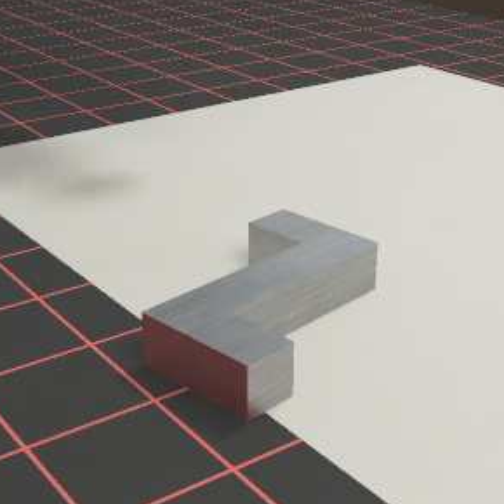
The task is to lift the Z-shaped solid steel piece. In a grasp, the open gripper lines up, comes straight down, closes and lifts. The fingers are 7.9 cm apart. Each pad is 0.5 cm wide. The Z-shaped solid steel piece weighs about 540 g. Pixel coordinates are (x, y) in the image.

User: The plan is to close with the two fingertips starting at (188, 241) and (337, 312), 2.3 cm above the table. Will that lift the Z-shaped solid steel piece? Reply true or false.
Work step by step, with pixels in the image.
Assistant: Way in: clear.
Between the pads: nothing. They close 0.3 cm short of it.
Answer: false
